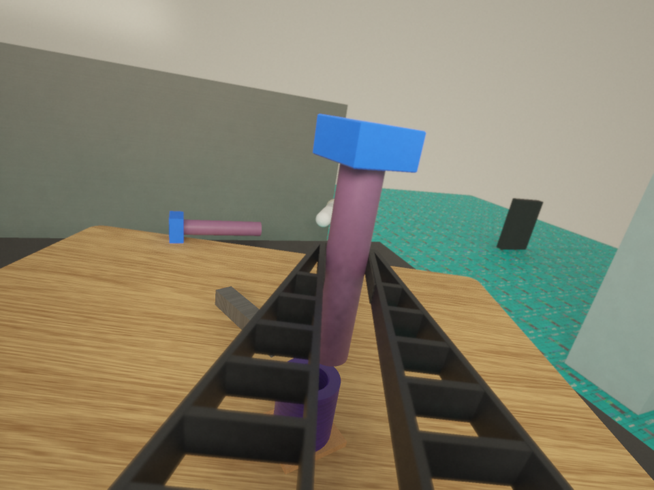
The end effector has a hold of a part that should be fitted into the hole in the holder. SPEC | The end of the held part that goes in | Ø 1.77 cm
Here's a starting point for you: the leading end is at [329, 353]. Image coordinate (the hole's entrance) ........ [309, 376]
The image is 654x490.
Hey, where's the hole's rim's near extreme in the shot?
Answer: [307, 390]

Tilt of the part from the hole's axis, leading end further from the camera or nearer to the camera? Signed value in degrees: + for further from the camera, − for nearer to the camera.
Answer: 0

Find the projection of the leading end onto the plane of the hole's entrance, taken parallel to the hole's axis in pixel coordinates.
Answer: [323, 386]

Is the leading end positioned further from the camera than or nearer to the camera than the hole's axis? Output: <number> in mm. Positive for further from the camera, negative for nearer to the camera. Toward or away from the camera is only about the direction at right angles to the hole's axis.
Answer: -4.9

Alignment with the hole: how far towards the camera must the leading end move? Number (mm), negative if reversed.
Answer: -4.9

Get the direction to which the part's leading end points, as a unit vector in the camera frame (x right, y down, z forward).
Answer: [-0.15, 0.92, 0.35]

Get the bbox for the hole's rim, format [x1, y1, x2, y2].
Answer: [291, 364, 328, 390]

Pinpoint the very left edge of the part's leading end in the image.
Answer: [310, 350]
